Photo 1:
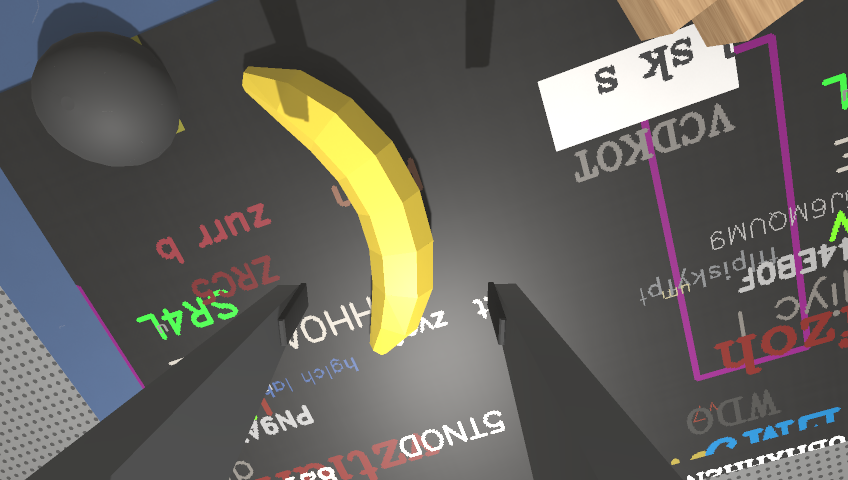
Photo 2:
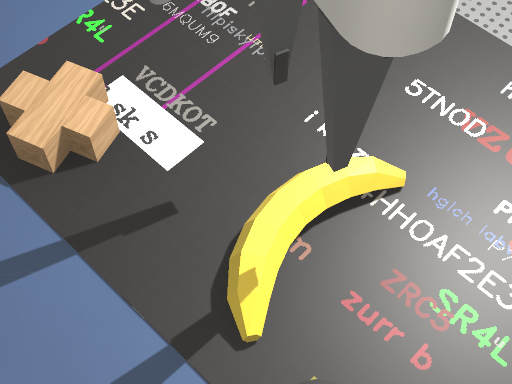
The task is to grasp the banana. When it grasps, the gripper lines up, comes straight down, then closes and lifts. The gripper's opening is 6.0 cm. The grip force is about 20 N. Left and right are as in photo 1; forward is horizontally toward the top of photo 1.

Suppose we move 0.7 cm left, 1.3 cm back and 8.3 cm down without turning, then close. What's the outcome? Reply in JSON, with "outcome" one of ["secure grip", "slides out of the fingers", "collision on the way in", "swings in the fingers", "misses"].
{"outcome": "secure grip"}

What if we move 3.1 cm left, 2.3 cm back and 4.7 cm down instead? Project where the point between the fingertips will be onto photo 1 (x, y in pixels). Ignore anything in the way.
[335, 297]

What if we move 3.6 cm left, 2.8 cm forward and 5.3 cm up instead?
[202, 279]

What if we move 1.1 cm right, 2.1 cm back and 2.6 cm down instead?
[430, 314]

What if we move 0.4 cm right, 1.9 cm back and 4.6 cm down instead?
[413, 290]
